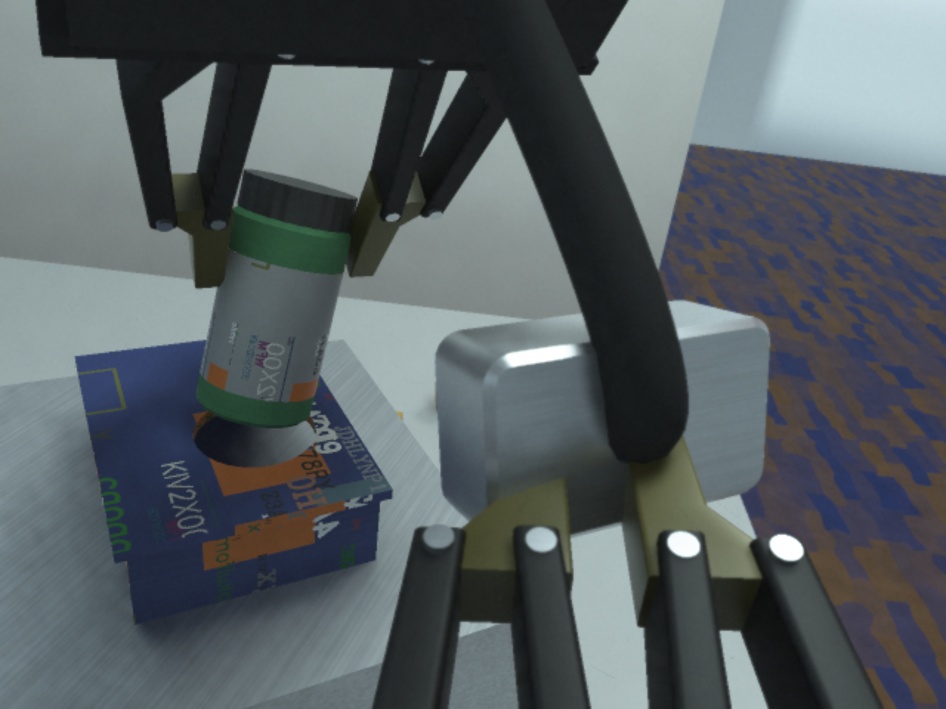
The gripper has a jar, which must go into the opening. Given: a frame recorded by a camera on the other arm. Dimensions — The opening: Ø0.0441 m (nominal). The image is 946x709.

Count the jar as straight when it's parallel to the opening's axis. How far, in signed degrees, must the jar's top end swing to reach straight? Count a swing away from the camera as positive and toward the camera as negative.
-14°
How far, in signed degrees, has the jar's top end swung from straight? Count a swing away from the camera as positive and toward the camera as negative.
+14°
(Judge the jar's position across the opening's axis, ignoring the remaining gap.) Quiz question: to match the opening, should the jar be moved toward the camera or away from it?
Toward it
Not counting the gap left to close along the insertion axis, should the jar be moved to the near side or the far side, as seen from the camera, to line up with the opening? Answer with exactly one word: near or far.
near
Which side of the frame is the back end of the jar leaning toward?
Right
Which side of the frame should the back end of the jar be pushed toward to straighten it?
Left
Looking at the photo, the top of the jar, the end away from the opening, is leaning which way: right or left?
right
